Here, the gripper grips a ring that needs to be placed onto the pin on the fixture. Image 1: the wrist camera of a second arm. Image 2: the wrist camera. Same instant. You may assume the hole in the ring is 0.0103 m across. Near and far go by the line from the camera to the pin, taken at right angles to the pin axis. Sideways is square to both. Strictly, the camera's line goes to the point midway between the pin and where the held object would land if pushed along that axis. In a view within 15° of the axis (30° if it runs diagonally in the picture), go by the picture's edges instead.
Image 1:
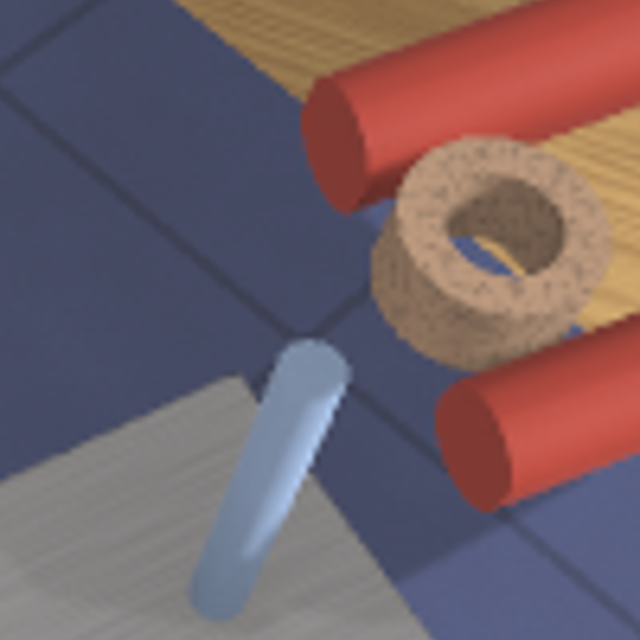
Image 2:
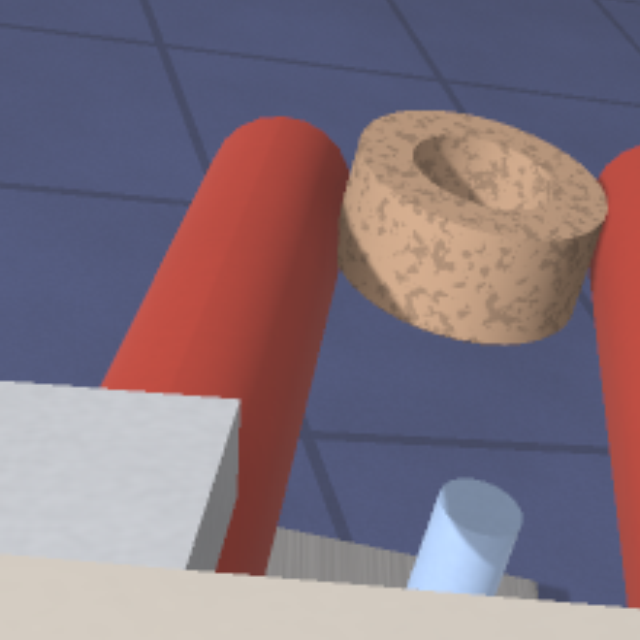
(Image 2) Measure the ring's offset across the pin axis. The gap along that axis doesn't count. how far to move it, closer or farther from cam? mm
farther, 6.1 mm
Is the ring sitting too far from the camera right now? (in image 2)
No
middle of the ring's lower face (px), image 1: (471, 286)
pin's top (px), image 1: (313, 370)
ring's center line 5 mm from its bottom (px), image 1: (490, 250)
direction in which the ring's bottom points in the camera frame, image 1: [-0.09, 0.41, 0.91]
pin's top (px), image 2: (480, 507)
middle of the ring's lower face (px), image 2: (452, 274)
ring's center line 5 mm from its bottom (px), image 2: (470, 214)
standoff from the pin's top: 22.0 mm
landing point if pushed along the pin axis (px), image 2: (372, 515)
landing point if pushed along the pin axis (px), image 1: (400, 425)
